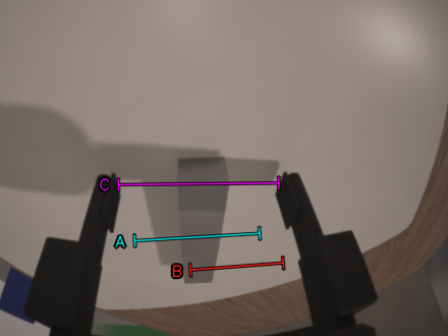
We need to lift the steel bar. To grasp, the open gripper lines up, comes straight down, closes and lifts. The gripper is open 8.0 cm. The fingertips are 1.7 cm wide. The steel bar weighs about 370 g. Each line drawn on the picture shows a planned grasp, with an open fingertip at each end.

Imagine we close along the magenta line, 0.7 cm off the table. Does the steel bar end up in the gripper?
Yes
